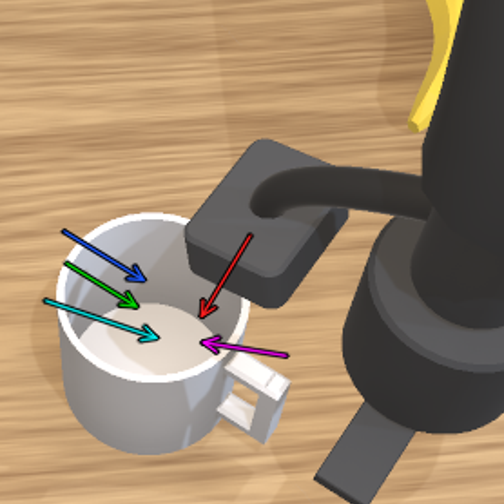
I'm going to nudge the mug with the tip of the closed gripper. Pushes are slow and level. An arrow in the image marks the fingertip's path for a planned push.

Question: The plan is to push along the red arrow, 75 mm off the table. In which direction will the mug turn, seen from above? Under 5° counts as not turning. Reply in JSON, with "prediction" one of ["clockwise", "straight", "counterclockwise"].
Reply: {"prediction": "clockwise"}
